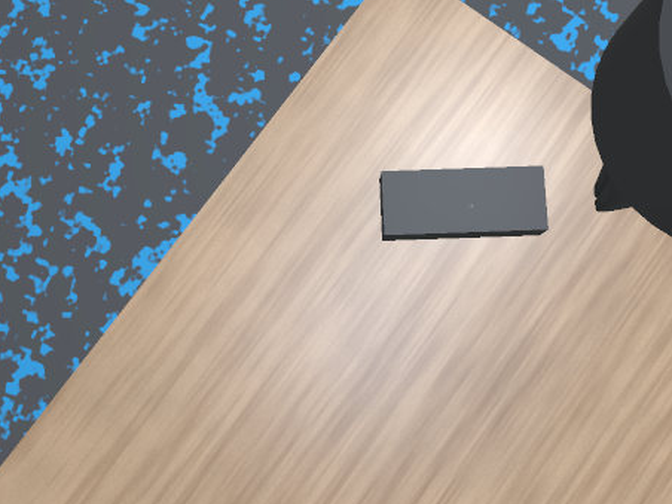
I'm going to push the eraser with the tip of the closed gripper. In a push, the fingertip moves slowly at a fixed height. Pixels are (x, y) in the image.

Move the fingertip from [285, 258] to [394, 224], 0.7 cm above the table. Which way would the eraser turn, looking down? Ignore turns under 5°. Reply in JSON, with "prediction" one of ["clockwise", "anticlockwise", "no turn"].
{"prediction": "no turn"}
